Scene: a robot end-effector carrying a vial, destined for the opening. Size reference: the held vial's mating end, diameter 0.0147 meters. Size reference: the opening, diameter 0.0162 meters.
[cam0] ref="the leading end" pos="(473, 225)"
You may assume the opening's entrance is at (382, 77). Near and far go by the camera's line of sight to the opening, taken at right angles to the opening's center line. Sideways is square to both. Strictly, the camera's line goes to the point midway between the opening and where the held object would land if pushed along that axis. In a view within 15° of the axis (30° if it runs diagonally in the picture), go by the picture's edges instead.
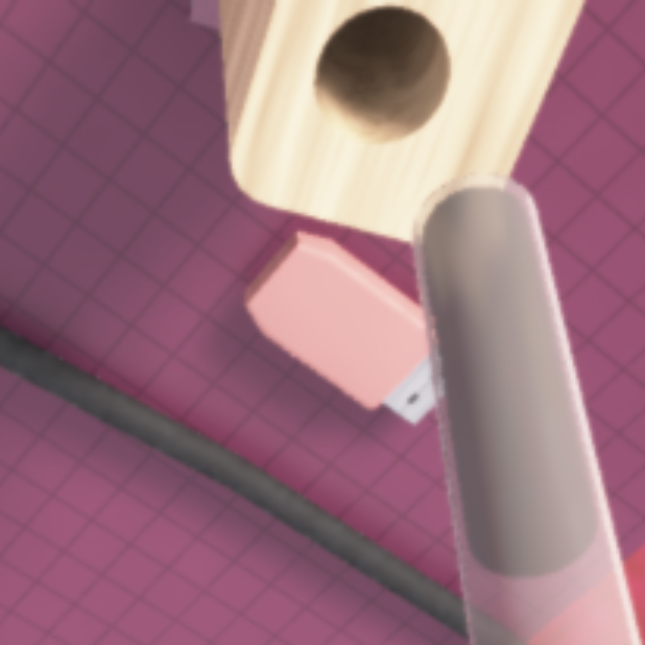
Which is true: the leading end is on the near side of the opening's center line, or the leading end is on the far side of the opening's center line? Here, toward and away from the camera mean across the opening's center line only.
far side
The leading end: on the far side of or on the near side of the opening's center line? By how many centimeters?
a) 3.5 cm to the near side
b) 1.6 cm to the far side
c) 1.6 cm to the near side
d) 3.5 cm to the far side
b
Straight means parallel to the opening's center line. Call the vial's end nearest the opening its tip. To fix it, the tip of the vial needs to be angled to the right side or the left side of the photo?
It needs to be angled to the left side.
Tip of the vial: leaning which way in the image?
Right
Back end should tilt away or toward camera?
toward
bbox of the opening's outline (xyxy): [313, 5, 451, 144]
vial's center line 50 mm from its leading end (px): (526, 505)
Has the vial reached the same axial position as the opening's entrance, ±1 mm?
no
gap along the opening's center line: 1.1 cm
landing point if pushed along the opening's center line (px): (460, 185)
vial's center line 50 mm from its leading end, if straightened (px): (547, 451)
